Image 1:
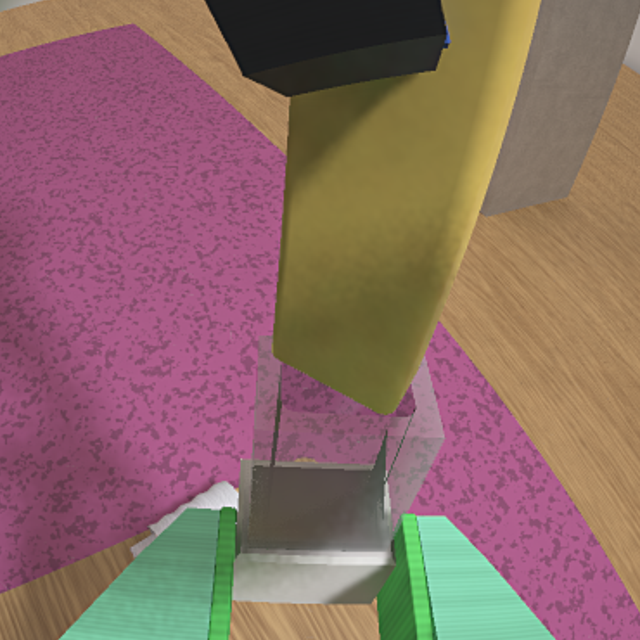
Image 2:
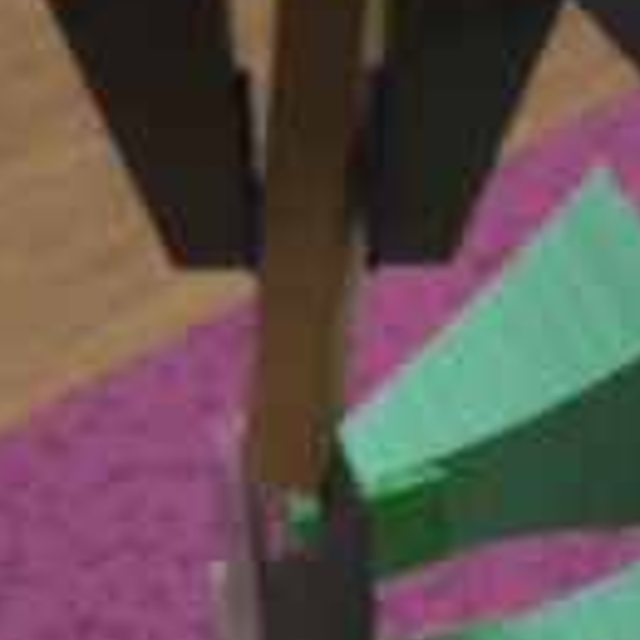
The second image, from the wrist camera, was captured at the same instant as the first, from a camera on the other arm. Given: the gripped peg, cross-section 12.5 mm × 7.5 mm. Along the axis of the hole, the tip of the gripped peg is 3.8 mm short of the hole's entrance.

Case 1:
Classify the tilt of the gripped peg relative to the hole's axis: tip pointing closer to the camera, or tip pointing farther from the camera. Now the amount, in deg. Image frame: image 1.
farther, 6.4°
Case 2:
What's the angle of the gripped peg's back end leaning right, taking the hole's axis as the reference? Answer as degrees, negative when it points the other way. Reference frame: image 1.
+1.8
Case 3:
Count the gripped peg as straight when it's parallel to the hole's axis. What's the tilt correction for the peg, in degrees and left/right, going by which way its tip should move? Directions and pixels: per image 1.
1.8° right
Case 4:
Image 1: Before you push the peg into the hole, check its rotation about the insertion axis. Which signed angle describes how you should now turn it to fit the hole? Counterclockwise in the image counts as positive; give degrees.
+31.3°
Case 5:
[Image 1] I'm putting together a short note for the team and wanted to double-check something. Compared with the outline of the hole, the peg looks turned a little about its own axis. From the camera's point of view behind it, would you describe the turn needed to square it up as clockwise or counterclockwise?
Counterclockwise
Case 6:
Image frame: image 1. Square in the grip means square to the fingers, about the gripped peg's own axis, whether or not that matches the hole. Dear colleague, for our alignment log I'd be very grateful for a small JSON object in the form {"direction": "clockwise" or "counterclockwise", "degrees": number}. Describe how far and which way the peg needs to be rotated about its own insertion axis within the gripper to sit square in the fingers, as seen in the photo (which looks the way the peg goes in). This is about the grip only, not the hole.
{"direction": "counterclockwise", "degrees": 15.8}
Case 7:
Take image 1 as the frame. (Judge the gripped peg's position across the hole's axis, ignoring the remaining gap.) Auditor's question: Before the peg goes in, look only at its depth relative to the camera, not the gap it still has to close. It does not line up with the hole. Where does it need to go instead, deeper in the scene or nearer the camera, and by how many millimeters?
Deeper in the scene, 1 mm
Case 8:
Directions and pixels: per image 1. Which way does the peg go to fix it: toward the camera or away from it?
Away from the camera, 1 mm.
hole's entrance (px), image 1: [347, 383]
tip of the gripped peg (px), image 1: [345, 358]
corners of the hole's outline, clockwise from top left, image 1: [280, 351], [405, 358], [418, 417], [281, 411]
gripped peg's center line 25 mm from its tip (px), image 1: [403, 97]
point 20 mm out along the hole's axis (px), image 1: [385, 195]
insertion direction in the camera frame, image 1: [0.03, 0.66, 0.75]
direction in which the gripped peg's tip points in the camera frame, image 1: [0.03, 0.57, 0.82]
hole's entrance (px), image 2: [288, 468]
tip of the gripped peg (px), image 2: [293, 447]
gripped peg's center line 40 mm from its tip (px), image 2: [324, 111]
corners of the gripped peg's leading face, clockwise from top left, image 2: [274, 398], [345, 414], [314, 499], [239, 481]
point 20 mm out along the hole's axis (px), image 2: [278, 323]
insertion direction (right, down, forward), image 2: [0.04, 0.67, 0.75]
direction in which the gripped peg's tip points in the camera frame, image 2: [-0.07, 0.69, 0.72]
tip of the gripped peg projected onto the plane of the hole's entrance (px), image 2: [295, 473]
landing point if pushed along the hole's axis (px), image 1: [339, 386]
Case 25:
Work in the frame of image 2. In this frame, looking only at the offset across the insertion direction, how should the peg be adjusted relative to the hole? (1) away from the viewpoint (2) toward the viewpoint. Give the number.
1
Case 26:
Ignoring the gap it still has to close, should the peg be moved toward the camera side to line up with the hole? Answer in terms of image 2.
No
